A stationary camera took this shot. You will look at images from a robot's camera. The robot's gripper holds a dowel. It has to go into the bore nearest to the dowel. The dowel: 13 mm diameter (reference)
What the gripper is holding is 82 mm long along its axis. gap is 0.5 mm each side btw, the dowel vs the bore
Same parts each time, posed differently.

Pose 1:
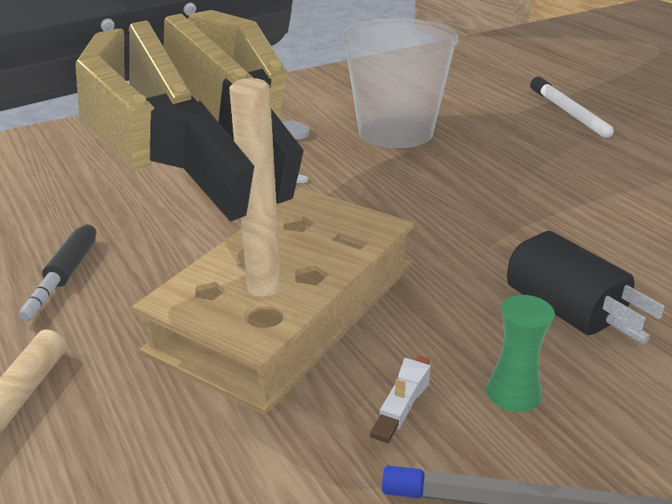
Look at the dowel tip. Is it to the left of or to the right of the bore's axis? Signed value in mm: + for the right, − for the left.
0.3
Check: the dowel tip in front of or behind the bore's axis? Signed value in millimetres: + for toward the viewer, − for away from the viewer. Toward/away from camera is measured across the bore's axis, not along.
0.2
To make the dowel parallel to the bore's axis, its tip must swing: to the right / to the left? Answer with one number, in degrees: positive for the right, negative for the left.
0
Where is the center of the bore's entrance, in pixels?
[265, 314]
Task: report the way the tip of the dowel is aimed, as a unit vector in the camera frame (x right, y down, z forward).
[0.01, 0.84, 0.55]

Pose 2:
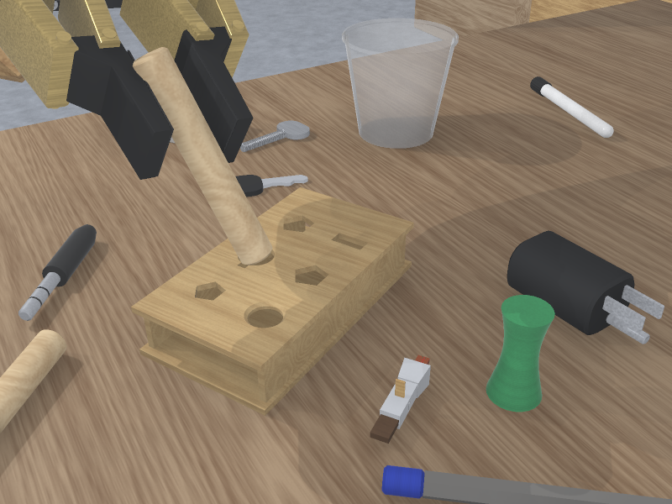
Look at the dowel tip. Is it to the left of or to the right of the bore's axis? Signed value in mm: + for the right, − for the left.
-1.1
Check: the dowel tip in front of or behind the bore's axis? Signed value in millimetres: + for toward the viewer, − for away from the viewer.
-1.9
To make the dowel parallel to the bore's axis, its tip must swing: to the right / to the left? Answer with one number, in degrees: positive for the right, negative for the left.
-22
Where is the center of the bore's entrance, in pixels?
[265, 314]
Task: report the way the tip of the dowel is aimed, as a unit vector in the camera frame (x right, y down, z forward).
[0.40, 0.82, 0.42]

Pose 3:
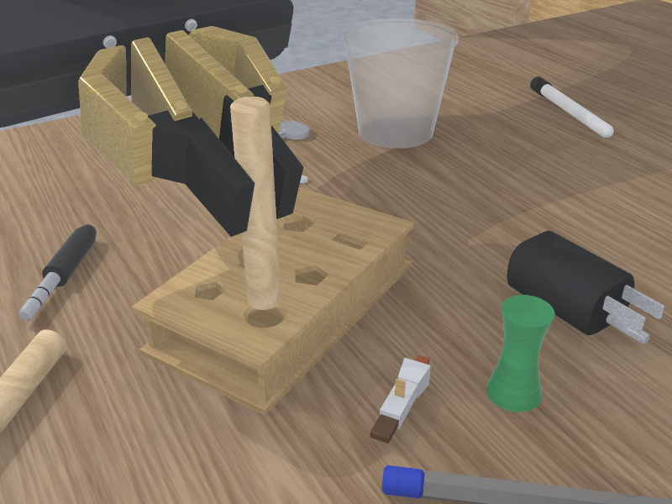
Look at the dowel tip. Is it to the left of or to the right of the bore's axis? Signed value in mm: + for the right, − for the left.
0.0
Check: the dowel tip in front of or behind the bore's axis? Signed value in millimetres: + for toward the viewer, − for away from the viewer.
0.0
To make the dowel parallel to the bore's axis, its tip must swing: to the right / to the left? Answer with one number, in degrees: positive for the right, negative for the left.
0
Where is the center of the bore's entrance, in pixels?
[265, 314]
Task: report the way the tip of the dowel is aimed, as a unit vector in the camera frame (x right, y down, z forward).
[0.00, 0.83, 0.55]

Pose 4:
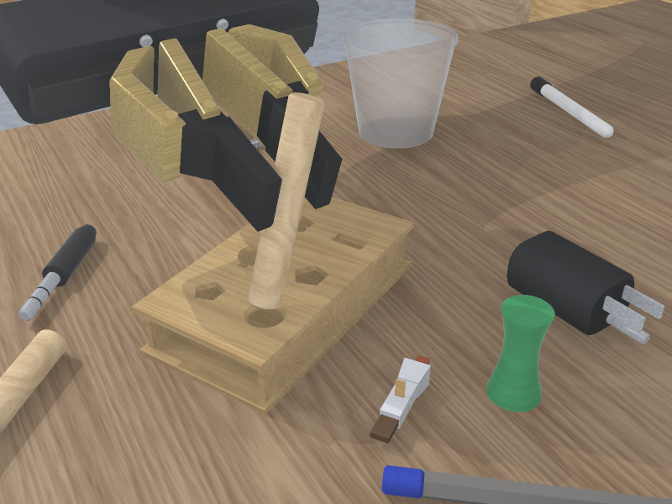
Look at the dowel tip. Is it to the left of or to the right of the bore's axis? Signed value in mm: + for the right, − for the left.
-0.2
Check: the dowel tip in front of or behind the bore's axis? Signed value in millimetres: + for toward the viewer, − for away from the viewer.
-0.2
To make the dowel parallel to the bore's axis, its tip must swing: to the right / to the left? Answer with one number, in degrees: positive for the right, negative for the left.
14
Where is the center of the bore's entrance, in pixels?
[265, 314]
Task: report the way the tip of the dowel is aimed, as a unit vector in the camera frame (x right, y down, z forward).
[-0.22, 0.91, 0.36]

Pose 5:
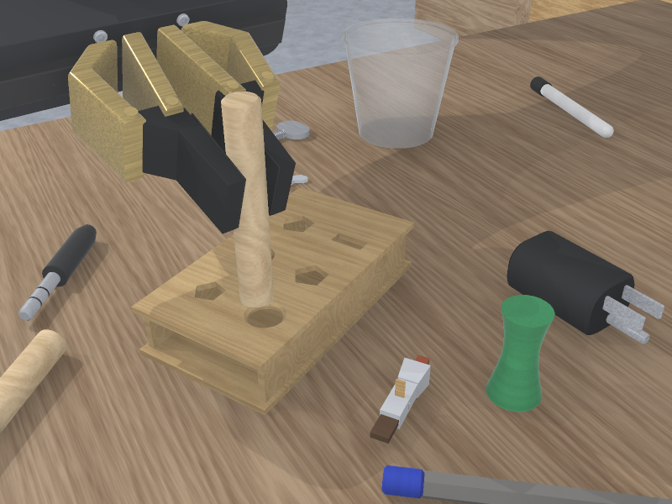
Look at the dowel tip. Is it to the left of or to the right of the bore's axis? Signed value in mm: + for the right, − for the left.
-2.7
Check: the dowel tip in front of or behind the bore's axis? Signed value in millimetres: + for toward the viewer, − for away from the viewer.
1.7
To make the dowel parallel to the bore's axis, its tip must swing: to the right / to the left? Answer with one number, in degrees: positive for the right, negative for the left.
0
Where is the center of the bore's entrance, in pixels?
[265, 314]
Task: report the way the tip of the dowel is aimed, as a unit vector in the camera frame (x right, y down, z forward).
[0.01, 0.83, 0.55]

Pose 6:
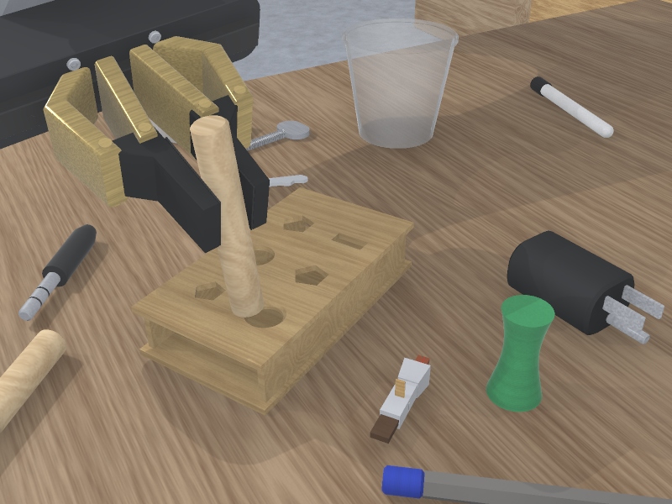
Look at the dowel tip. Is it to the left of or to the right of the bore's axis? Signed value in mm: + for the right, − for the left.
-6.5
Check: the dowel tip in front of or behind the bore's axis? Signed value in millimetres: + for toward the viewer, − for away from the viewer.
-4.1
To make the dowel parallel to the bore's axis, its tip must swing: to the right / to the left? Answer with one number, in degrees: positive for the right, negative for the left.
-5
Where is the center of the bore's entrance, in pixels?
[265, 314]
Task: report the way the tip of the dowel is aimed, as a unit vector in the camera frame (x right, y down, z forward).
[0.09, 0.79, 0.61]

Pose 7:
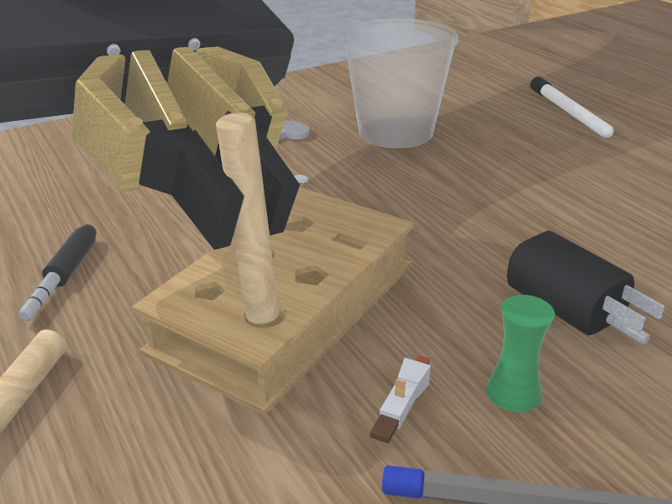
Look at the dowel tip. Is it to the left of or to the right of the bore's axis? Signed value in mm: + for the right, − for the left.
-1.0
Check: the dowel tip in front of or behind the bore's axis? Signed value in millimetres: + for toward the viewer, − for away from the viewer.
2.2
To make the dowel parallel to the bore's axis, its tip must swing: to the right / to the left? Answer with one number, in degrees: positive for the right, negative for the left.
-3
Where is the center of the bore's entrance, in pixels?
[265, 314]
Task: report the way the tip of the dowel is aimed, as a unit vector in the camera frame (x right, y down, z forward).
[0.06, 0.84, 0.54]

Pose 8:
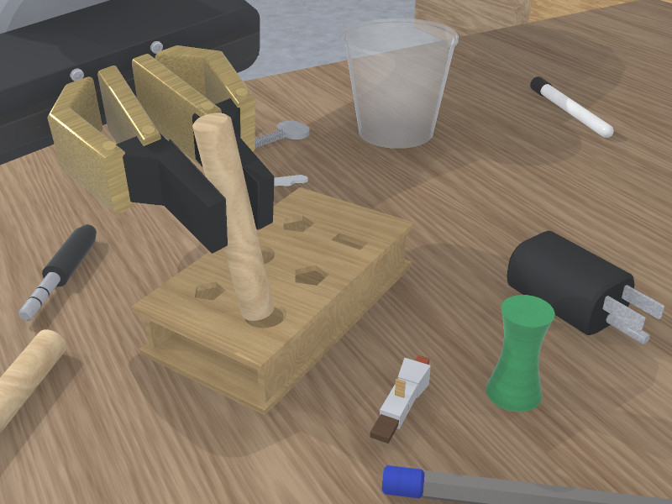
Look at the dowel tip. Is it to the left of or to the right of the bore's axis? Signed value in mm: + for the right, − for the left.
-2.8
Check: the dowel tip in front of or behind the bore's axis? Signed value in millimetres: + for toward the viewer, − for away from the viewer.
0.2
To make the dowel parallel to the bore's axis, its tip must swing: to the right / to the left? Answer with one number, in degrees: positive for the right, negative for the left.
-7
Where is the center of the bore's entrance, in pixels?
[265, 314]
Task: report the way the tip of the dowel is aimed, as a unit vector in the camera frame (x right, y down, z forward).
[0.13, 0.82, 0.56]
